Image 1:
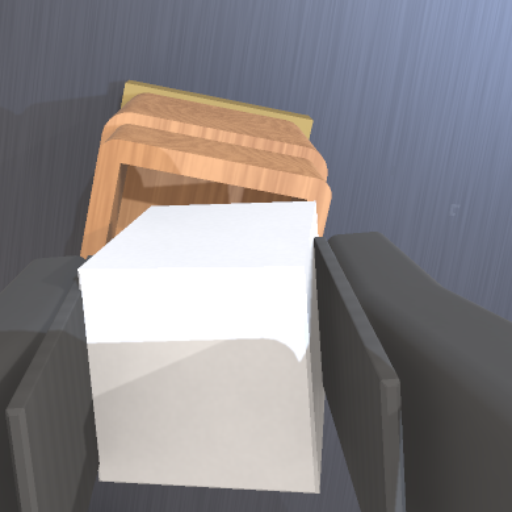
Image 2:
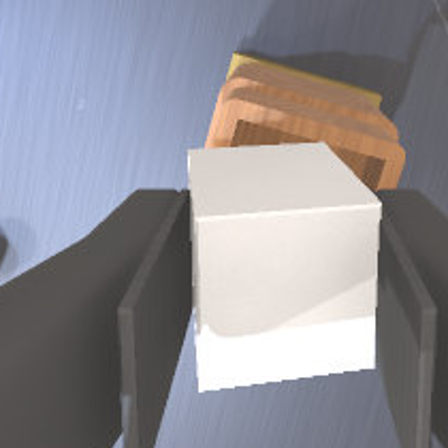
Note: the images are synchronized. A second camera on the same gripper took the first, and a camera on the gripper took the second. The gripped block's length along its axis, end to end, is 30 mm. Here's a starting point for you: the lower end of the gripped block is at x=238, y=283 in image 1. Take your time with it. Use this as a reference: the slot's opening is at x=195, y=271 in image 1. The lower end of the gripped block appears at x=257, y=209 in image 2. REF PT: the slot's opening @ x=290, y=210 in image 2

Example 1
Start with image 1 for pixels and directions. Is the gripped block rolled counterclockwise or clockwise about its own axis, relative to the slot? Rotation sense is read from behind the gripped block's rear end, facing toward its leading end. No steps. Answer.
Counterclockwise

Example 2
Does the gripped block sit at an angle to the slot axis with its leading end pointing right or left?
Right

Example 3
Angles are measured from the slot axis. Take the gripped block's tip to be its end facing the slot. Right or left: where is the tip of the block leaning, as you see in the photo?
right

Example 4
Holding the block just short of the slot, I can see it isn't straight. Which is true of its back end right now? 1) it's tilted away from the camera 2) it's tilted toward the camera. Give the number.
2

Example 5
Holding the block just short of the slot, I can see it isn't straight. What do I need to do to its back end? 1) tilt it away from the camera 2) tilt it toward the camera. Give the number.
1

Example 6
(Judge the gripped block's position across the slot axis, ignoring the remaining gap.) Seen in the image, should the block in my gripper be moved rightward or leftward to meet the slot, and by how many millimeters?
Leftward, 6.5 mm

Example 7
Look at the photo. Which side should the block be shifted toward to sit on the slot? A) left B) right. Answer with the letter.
A

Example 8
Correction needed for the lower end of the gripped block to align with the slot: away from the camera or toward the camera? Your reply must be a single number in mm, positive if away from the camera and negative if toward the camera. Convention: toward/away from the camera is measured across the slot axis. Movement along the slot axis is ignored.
-1.0

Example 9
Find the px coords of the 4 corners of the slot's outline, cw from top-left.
x=120, y=163, x=307, y=199, x=267, y=374, x=87, y=340

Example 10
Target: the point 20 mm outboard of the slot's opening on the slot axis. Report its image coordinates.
x=192, y=329

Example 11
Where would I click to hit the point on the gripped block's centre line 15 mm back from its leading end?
x=220, y=325

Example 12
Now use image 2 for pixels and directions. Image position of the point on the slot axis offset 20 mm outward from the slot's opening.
x=294, y=258

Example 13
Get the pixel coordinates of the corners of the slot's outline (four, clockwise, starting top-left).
x=238, y=118, x=386, y=160, x=341, y=298, x=198, y=259

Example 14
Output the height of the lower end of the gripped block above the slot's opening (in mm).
3.0 mm

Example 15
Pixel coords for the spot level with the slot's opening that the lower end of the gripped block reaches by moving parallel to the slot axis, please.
x=257, y=203

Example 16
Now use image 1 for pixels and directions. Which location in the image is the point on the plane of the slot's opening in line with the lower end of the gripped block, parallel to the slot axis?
x=237, y=276

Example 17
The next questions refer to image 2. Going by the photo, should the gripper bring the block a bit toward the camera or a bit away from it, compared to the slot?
A bit away from the camera, 1.3 mm.

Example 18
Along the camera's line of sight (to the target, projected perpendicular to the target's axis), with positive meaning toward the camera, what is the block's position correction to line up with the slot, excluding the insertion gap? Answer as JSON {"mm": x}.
{"mm": -1.3}
